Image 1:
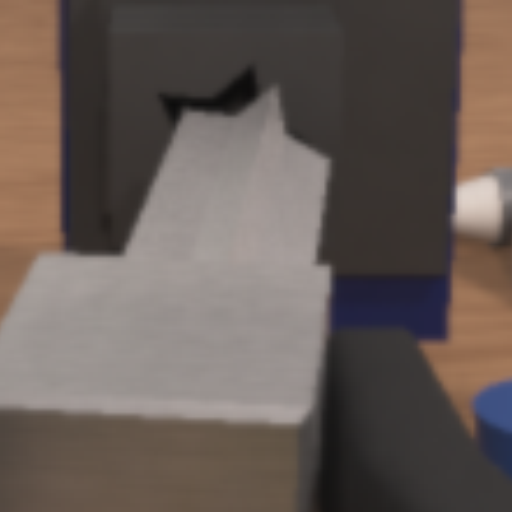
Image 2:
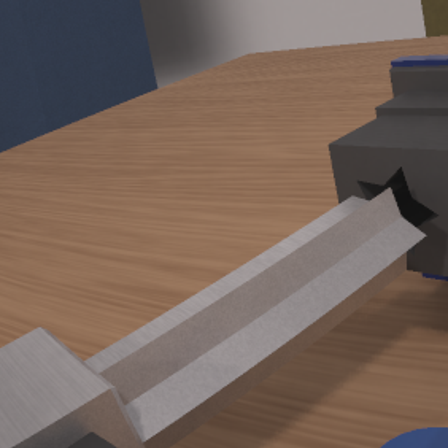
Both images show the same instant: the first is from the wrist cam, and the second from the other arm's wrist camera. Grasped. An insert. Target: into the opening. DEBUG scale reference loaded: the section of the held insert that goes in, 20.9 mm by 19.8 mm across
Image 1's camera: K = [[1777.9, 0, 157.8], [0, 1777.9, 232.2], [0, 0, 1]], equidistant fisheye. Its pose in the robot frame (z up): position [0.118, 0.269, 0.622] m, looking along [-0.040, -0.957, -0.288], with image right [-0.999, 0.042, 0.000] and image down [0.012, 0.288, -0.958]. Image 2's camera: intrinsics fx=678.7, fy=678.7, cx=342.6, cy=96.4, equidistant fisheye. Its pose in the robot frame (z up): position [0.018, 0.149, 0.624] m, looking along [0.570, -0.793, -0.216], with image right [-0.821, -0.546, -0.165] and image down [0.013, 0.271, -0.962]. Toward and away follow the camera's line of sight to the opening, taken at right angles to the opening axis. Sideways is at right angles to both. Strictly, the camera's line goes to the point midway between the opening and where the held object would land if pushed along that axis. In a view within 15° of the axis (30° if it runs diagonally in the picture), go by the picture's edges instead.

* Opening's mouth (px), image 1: (225, 142)
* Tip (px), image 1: (249, 157)
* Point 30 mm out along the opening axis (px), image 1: (234, 199)
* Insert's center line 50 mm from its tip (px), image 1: (210, 297)
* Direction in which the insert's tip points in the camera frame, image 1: [0.13, -0.35, 0.93]
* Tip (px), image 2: (387, 227)
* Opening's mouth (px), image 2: (394, 210)
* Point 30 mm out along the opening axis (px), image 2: (316, 269)
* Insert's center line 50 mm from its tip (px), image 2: (211, 349)
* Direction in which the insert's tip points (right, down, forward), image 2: [0.67, -0.33, 0.66]
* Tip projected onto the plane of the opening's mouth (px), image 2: (405, 212)
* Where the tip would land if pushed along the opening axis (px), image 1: (246, 143)

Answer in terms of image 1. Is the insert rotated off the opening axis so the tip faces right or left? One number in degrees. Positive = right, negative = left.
8

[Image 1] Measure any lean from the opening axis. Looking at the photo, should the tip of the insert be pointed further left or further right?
It should be pointed further left.

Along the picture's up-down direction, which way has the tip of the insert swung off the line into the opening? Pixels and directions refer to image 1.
Upward

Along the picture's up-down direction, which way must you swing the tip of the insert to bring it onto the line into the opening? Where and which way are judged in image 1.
Downward
